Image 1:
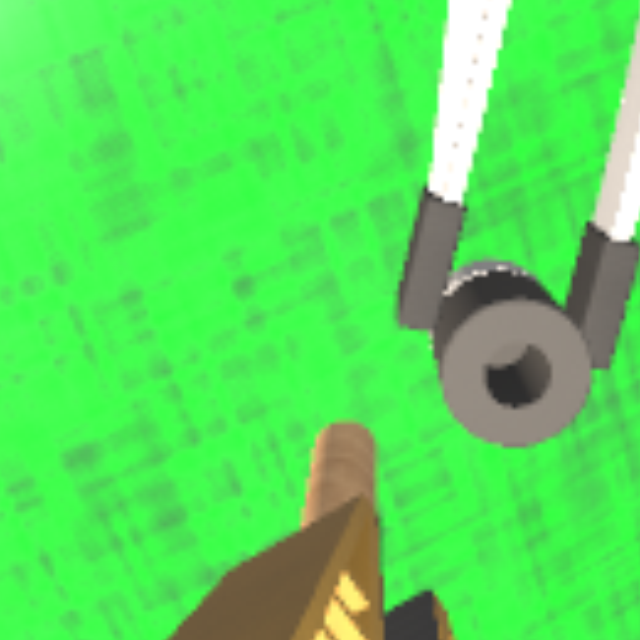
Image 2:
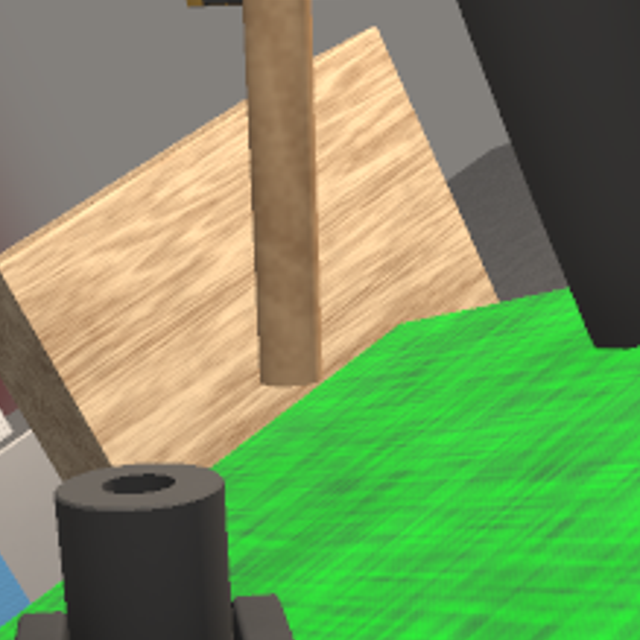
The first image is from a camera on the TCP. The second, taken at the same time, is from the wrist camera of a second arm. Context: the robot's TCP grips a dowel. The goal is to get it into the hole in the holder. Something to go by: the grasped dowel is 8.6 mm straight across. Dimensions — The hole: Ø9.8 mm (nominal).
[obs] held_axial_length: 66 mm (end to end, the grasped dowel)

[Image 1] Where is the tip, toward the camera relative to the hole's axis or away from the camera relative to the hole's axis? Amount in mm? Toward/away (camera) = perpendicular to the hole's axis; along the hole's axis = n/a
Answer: away, 3.4 mm
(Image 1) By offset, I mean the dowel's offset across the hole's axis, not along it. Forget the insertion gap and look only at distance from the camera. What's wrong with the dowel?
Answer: Too far from the camera.
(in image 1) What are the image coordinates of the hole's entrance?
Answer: [517, 375]
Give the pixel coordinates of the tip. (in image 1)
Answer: [345, 449]
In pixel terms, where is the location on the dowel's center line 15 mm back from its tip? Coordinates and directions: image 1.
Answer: [342, 486]
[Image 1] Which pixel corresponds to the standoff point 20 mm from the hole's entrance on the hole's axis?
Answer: [536, 412]
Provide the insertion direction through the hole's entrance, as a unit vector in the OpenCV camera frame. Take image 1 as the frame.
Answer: [0.02, -0.01, 1.00]
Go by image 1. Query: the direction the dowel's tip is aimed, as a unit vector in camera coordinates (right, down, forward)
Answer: [0.02, -0.01, 1.00]
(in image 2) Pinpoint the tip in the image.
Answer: [291, 380]
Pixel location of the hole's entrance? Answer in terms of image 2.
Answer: [138, 483]
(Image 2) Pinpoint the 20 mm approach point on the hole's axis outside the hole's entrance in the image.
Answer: [126, 328]
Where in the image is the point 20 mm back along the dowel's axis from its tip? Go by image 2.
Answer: [285, 228]
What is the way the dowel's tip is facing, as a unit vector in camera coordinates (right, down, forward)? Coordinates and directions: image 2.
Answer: [0.08, 0.93, 0.37]
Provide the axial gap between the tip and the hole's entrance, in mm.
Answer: 9.2 mm
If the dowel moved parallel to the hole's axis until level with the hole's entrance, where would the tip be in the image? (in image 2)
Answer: [293, 446]
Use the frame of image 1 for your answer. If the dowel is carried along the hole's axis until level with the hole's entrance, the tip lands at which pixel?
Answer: [346, 430]
